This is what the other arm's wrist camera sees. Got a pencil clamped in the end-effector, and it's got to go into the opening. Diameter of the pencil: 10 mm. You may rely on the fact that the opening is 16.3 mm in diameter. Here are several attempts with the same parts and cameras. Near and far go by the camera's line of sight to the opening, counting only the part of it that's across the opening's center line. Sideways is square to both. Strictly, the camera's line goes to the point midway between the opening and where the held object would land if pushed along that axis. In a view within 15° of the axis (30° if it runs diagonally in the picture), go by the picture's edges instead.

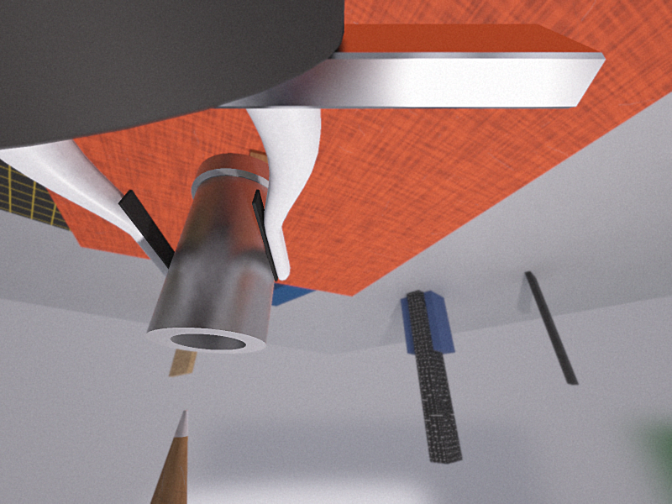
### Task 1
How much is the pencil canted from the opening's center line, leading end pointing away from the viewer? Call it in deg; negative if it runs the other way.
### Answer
-5

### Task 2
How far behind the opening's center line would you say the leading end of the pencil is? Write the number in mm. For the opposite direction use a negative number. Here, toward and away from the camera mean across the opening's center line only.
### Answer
13.9

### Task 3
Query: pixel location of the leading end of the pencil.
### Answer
(185, 410)

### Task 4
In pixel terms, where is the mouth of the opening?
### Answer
(209, 342)

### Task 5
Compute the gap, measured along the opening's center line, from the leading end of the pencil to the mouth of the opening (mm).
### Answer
13.4 mm

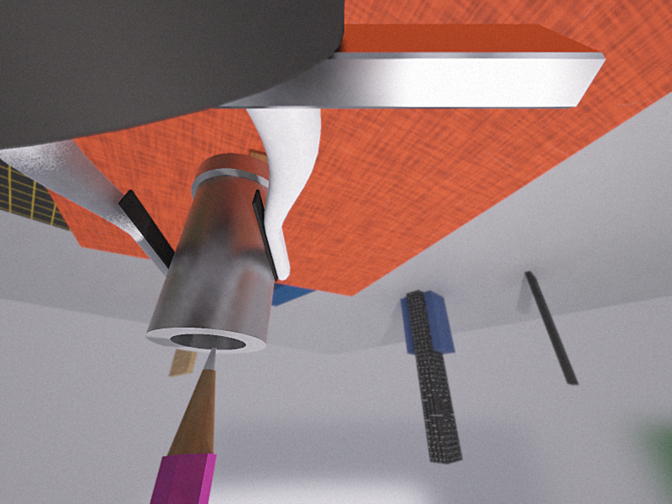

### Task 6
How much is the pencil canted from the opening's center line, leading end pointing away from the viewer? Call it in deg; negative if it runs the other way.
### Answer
8

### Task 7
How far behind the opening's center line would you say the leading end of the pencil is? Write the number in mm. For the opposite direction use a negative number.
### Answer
5.0

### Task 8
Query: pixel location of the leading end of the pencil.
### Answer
(214, 348)

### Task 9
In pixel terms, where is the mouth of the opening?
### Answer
(209, 342)

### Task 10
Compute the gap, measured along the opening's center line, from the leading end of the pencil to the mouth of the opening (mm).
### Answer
0.2 mm

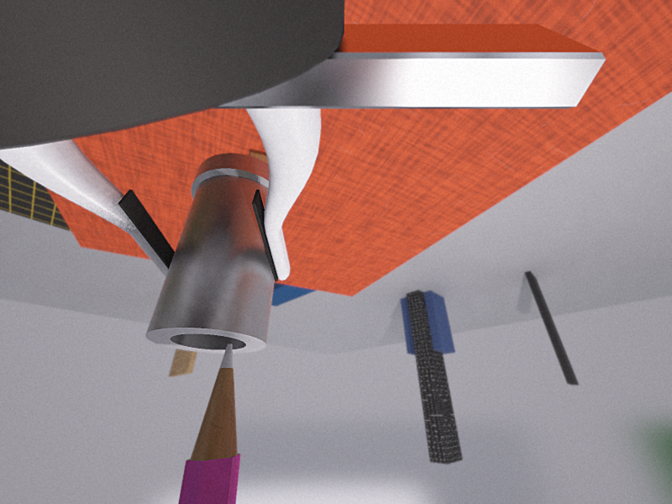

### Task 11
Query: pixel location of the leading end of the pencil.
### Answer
(229, 344)

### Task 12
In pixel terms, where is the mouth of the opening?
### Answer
(209, 342)

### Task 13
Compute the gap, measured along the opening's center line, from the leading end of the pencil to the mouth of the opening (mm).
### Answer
0.2 mm

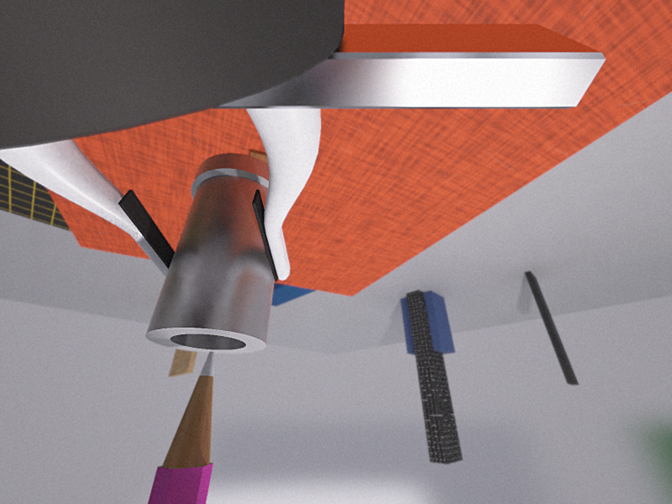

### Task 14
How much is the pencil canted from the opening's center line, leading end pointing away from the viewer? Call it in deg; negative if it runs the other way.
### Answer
0

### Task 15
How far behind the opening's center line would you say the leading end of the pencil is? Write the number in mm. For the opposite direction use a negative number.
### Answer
2.3

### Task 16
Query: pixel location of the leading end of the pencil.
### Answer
(211, 351)

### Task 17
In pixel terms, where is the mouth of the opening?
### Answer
(209, 342)

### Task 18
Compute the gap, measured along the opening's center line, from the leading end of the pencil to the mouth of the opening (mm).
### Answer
1.5 mm

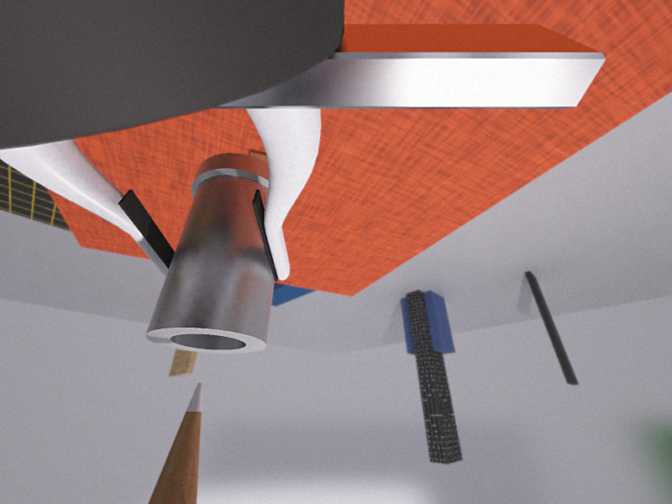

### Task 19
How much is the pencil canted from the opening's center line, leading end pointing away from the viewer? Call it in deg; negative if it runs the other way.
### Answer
0

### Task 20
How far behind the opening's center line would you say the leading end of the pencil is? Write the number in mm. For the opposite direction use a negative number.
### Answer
0.0

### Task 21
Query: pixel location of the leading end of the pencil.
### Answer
(200, 383)

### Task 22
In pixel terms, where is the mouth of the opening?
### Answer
(209, 342)

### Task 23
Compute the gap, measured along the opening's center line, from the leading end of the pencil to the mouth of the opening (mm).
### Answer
8.4 mm

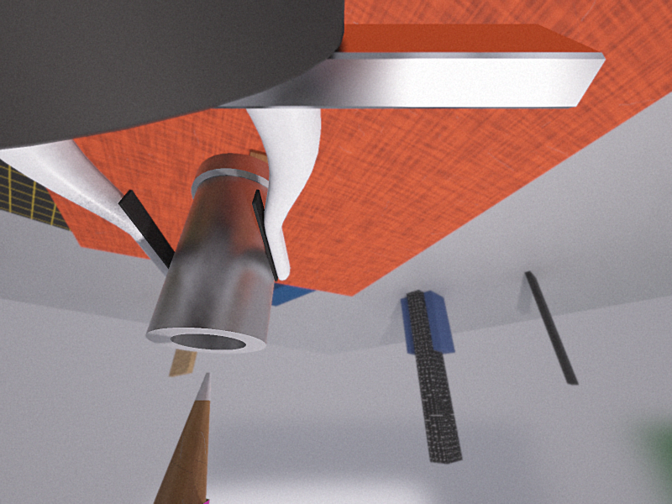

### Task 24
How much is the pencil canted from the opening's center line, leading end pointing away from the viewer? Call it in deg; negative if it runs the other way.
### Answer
0

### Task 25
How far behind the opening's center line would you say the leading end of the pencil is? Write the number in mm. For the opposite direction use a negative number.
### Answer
-1.6

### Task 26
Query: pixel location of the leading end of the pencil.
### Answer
(208, 372)

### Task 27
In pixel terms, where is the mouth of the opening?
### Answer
(209, 342)

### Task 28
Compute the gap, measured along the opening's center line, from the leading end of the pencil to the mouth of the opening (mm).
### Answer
6.5 mm

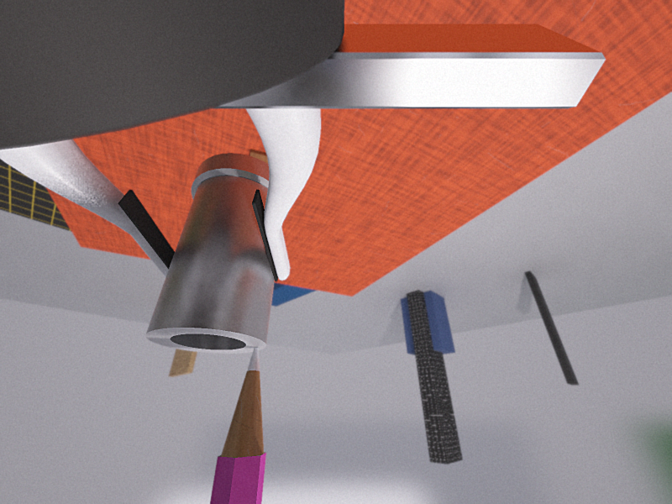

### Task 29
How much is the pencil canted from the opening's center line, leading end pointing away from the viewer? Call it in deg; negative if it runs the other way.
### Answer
0

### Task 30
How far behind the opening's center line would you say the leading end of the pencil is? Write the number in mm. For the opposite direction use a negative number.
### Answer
1.4

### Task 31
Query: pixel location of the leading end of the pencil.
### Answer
(256, 348)

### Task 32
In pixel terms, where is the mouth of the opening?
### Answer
(209, 342)

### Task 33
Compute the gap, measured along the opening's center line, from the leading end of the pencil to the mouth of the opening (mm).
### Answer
0.2 mm

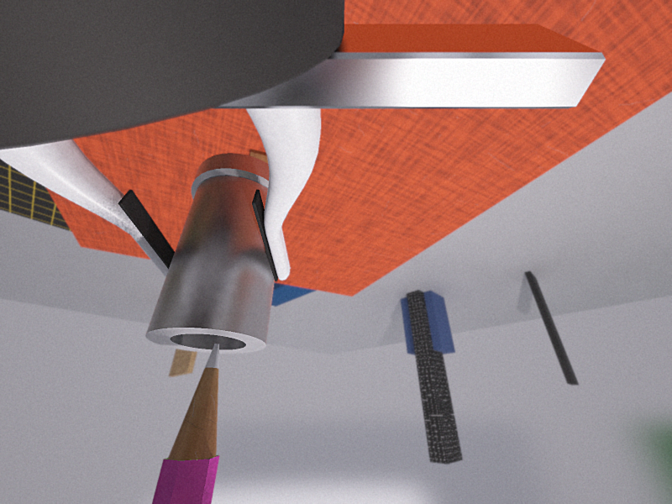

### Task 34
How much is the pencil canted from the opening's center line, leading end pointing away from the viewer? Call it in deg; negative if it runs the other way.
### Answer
0

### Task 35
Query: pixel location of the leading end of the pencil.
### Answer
(216, 344)

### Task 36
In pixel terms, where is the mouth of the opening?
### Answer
(209, 342)

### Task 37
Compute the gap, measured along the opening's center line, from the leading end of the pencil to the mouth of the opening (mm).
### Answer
0.2 mm
